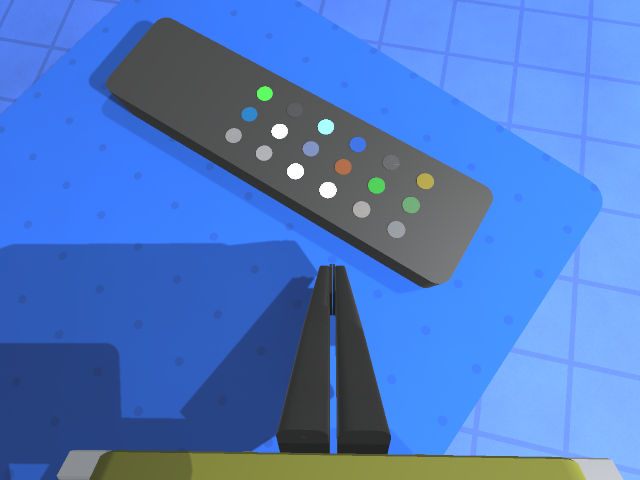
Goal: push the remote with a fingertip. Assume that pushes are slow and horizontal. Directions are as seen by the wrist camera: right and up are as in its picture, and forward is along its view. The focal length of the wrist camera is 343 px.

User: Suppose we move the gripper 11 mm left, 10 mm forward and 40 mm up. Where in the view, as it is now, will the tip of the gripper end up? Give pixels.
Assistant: [304, 180]

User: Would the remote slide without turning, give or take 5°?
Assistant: No

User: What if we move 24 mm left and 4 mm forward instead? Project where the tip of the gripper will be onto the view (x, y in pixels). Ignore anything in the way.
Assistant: [273, 274]

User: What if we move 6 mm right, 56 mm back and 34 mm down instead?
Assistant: [365, 445]

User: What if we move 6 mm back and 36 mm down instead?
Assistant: [332, 371]

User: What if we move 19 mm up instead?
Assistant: [332, 228]

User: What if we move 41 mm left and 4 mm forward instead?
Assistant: [233, 274]
